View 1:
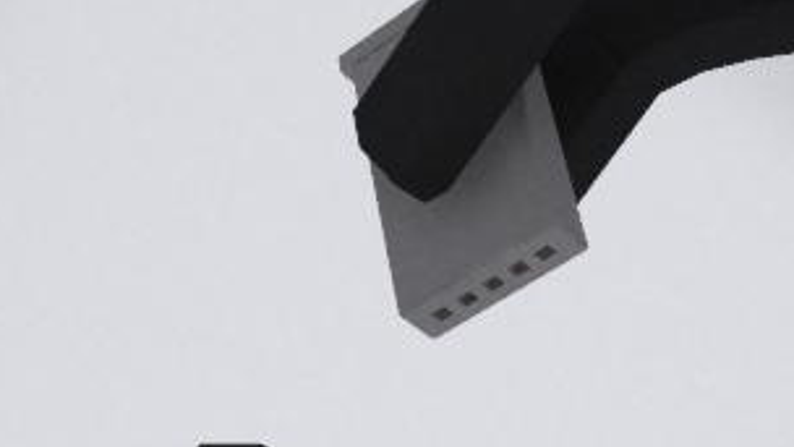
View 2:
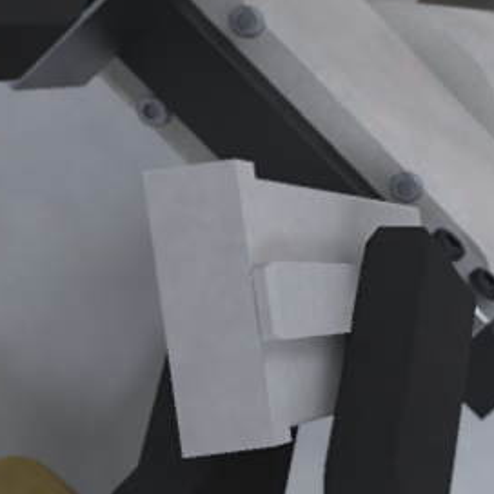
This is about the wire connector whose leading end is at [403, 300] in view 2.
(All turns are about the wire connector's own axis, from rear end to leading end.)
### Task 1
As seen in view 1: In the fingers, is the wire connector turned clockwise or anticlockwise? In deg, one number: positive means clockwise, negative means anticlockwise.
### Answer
7
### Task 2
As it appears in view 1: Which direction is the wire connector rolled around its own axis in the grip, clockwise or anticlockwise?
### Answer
clockwise
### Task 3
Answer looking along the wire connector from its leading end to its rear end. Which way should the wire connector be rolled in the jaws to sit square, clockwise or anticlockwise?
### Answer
anticlockwise
